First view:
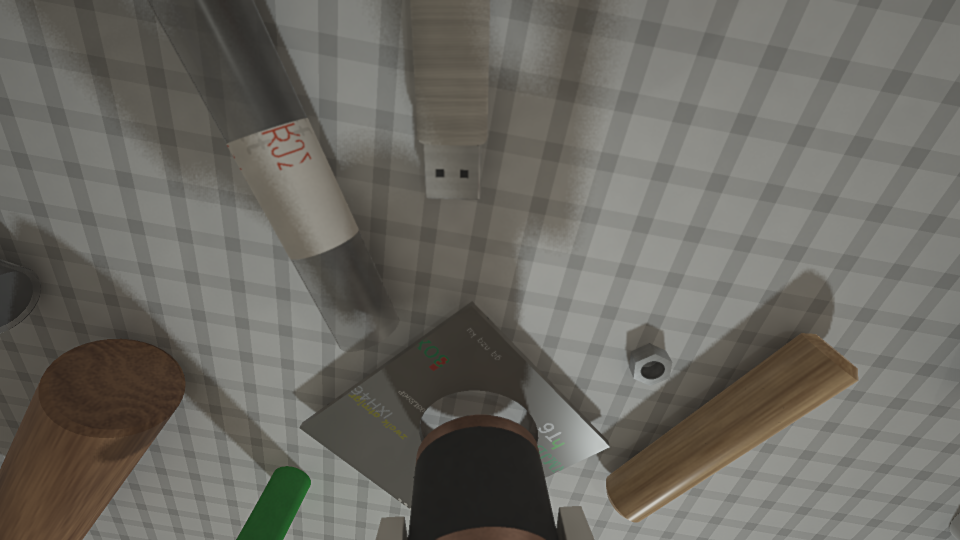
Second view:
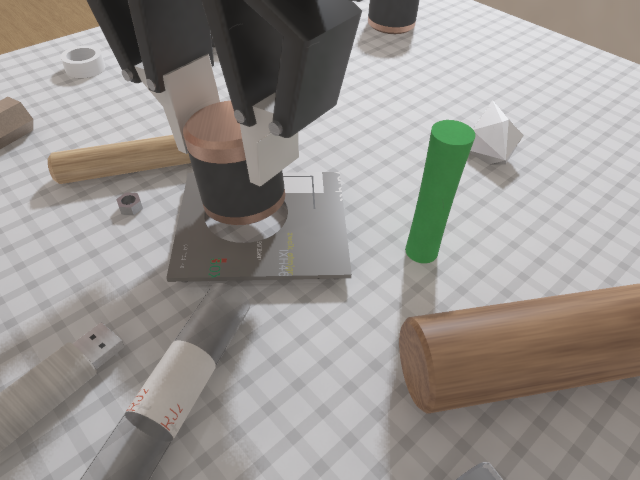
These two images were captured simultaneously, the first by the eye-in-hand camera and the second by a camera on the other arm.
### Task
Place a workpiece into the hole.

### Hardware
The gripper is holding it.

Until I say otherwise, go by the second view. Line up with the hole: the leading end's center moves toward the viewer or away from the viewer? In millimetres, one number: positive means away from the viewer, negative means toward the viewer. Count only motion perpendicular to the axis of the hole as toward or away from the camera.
-0.3
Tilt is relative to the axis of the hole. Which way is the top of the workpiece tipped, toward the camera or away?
away
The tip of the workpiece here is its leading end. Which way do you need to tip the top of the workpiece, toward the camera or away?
toward
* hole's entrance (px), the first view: (478, 435)
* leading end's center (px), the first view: (477, 453)
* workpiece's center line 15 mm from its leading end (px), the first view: (480, 503)
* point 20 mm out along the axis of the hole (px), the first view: (473, 498)
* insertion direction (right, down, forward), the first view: [0.06, -0.45, 0.89]
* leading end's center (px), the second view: (245, 201)
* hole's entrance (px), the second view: (246, 212)
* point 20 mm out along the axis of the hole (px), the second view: (242, 177)
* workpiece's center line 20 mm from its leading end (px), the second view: (237, 162)
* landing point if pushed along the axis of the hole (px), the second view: (246, 211)
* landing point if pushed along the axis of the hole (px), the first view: (479, 436)
